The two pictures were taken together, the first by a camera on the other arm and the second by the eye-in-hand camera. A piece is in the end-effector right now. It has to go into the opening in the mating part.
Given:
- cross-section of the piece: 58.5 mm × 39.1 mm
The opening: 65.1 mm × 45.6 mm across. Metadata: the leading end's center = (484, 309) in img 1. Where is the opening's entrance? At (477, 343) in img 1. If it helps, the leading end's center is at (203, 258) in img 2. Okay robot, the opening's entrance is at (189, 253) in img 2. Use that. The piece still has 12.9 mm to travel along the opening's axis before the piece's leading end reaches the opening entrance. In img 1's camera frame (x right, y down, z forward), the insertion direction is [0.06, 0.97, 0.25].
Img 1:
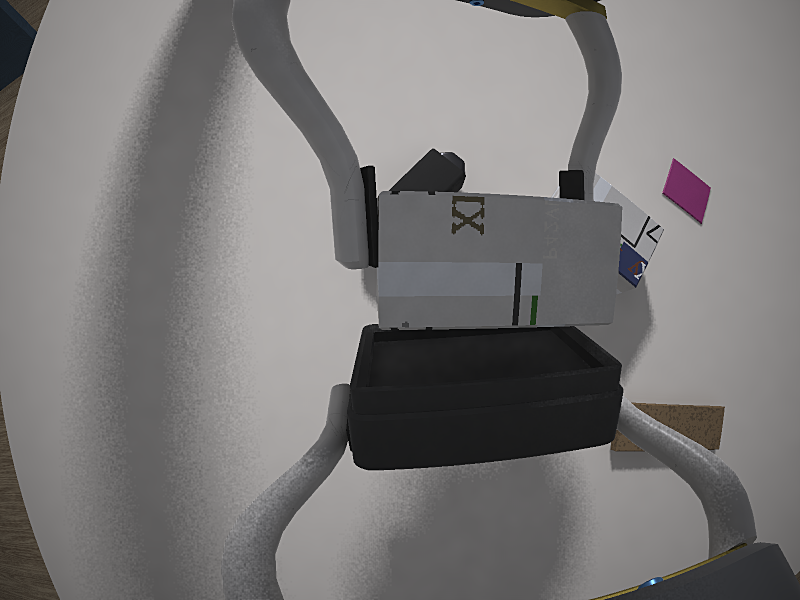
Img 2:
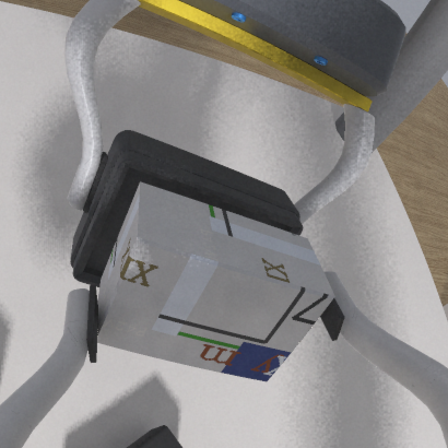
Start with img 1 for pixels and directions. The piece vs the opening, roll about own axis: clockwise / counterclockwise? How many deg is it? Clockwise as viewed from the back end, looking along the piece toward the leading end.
Counterclockwise, 3°
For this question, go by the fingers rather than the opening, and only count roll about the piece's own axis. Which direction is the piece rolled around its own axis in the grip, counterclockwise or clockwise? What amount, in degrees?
Clockwise, 21°
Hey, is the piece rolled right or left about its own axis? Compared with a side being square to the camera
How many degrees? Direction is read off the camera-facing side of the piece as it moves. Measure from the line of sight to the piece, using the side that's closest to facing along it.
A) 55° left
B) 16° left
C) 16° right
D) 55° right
C
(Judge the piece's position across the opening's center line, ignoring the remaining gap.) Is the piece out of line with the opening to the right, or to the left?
right
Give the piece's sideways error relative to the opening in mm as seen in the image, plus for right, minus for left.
+2.0 mm
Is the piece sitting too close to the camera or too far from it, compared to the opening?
Too close
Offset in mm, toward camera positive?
7.5 mm
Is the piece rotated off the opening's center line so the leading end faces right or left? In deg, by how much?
Left, 3°
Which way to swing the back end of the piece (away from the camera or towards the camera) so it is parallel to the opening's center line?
Towards
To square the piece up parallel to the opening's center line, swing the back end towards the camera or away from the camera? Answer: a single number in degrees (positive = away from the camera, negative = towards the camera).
-3
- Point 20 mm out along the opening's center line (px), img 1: (477, 278)
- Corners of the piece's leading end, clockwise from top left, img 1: (379, 295), (550, 294), (608, 324), (382, 330)
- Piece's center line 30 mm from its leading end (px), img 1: (488, 198)
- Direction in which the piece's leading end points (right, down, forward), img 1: [-0.01, 0.98, 0.21]
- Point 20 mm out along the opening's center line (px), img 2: (197, 289)
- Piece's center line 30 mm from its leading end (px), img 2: (213, 322)
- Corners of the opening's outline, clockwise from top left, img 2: (129, 169), (294, 230), (234, 317), (82, 275)
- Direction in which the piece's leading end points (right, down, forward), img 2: [0.03, -0.50, 0.86]
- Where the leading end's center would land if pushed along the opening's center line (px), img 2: (197, 236)
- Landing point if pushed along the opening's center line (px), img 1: (484, 352)
